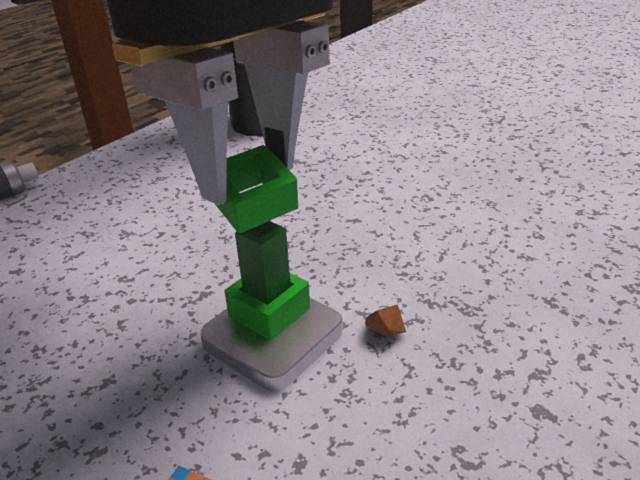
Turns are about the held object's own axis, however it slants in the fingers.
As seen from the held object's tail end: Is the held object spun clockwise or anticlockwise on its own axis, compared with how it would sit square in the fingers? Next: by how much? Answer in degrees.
Clockwise, 17°
